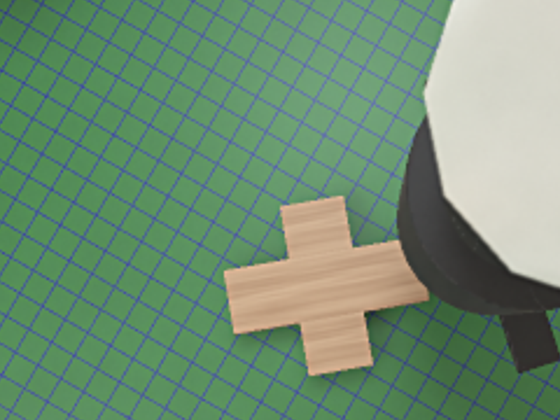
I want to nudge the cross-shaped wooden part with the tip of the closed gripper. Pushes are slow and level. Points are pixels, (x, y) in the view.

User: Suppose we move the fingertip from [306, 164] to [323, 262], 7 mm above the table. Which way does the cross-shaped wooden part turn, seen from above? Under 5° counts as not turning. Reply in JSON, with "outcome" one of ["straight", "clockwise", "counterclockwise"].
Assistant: {"outcome": "straight"}

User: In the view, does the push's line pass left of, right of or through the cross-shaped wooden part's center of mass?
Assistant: Through it

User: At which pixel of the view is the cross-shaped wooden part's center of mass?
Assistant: [327, 286]

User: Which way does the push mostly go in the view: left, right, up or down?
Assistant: down
